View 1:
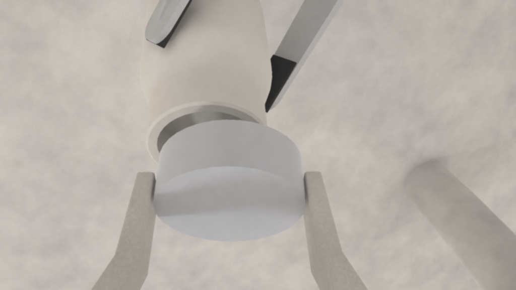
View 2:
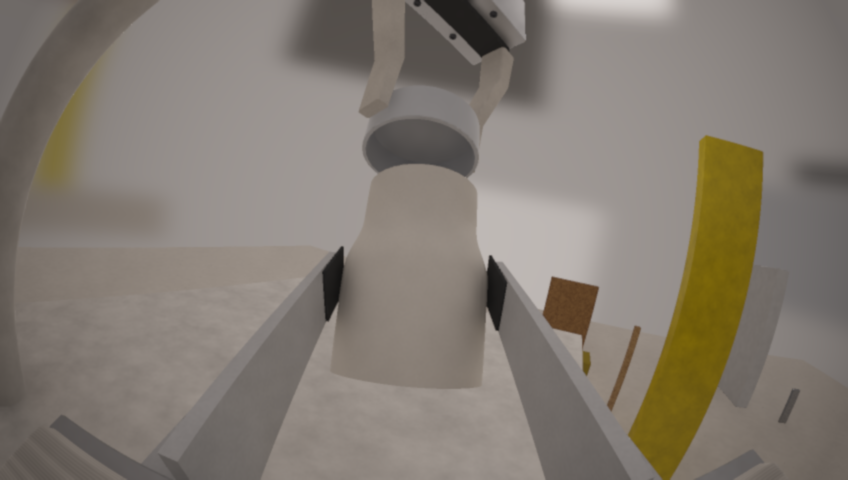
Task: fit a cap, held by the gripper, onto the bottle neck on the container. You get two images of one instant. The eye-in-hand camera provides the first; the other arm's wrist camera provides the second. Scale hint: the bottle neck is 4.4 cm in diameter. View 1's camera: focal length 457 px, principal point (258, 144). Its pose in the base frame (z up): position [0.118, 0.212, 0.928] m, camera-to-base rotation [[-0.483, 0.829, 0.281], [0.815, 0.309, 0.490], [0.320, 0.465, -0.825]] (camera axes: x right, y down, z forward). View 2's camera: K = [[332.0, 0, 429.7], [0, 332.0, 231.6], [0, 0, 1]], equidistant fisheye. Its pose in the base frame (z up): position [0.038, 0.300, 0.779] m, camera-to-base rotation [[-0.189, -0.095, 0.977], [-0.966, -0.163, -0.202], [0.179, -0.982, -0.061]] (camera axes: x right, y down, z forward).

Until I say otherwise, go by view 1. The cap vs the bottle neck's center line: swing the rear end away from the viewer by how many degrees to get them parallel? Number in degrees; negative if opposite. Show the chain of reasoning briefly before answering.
Leading end at (230, 164)
10 mm back along its center line: (230, 189)
If it were straight, that would be at (232, 189)
The difference has a component of 0.7 px away from the viewer
At about 1.71 px/mm, that's 0.7 / 1.71 = 0.4 mm
Its rear end leans asin(0.4 / 10) = 2° that way, so its leading end points toward the viewer
So: -2

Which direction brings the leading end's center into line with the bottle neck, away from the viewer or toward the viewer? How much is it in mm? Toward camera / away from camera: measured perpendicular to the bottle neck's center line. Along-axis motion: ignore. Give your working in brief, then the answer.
View 1: leading end at (230, 164), bottle neck at (208, 145)
View 2: leading end at (419, 157), bottle neck at (423, 192)
Let g be the gap along the axis, d the offset away from view 1's camera, and s the offset to the right in view 1
s ≈ 7.6 mm
In view 1 it looks 6.5 mm out along the axis: 0.78 g + 0.63 d - 0.02 s = 6.5
In view 2 it looks 13.8 mm out along the axis: 0.88 g - 0.34 d + 0.32 s = 13.8
Solving: g = 11.5 mm, d = -3.7 mm
So: away, 3.7 mm

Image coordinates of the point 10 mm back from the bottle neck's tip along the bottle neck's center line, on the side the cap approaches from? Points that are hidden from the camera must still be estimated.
(208, 168)

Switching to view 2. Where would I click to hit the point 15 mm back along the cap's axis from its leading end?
(423, 130)

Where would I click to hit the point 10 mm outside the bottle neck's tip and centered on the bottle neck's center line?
(425, 171)

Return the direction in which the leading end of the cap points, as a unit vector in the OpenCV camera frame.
[-0.10, 0.90, -0.43]

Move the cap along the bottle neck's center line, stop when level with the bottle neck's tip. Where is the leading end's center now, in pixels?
(416, 181)

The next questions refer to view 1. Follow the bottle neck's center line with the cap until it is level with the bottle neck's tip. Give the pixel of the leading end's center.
(229, 138)
